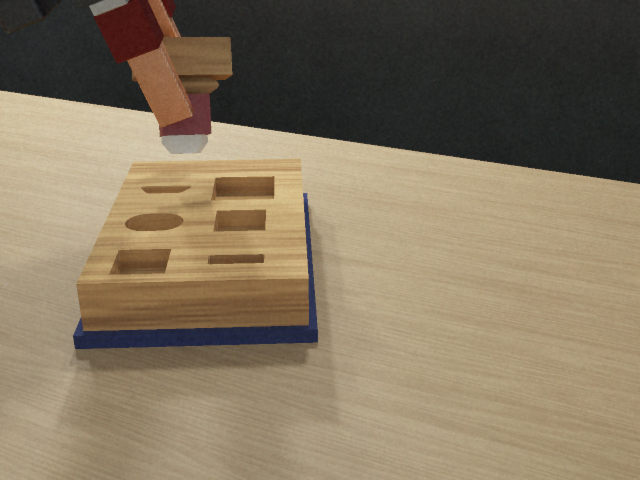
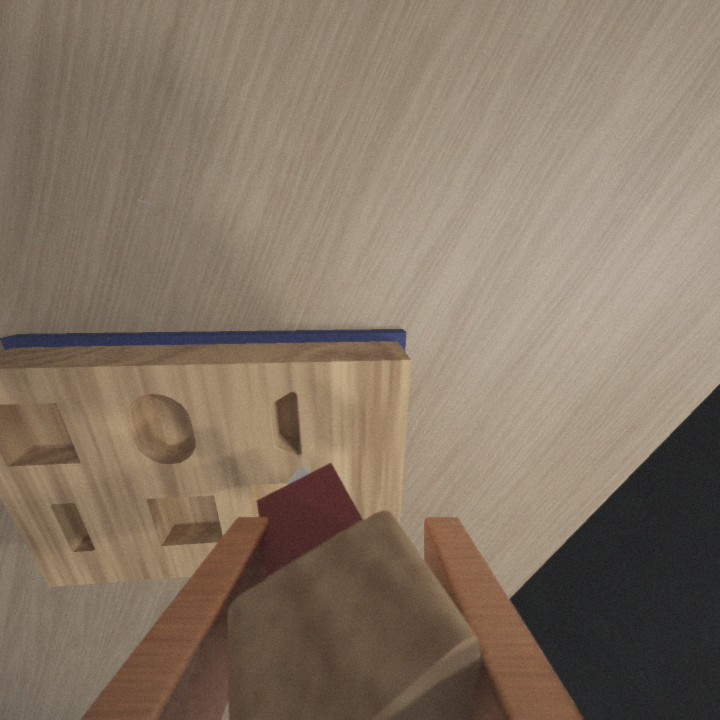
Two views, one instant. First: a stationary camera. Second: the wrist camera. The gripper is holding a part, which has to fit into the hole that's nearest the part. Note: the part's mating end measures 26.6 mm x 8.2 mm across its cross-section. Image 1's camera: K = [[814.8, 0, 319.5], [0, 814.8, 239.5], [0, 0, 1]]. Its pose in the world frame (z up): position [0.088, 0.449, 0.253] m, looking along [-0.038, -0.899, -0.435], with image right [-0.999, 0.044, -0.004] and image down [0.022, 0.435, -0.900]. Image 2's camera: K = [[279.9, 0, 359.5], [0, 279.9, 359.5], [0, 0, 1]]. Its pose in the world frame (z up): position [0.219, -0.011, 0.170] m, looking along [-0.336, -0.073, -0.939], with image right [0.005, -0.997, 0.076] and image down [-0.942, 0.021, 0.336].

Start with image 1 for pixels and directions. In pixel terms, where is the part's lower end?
(186, 153)
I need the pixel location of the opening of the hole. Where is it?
(165, 189)
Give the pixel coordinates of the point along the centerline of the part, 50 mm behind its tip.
(181, 65)
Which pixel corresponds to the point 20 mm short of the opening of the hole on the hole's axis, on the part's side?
(162, 156)
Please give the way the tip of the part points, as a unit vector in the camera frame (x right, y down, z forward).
[0.04, 0.99, 0.09]
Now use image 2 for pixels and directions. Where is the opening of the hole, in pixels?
(285, 426)
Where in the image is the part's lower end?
(301, 489)
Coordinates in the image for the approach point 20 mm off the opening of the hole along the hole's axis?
(274, 461)
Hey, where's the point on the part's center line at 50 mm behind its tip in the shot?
(365, 674)
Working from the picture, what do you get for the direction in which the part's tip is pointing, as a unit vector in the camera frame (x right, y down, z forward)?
[-0.42, -0.29, 0.86]
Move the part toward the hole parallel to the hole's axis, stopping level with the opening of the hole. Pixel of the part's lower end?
(306, 452)
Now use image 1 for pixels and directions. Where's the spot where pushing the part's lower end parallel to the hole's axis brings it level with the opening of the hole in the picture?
(188, 184)
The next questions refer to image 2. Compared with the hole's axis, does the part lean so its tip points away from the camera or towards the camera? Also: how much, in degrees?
Away, 7°
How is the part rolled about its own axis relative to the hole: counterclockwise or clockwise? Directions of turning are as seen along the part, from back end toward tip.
Counterclockwise
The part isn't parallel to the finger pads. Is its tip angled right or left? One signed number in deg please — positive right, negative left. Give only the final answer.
-25
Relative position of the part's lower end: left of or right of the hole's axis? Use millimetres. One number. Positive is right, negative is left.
10
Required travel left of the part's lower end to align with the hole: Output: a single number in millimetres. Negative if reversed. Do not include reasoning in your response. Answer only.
10
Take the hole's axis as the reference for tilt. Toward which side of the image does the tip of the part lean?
Left
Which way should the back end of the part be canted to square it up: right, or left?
It should be canted left.
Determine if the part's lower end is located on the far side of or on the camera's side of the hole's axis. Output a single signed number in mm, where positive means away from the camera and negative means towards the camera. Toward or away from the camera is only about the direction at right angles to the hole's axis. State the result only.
10
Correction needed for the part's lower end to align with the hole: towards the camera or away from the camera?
Towards
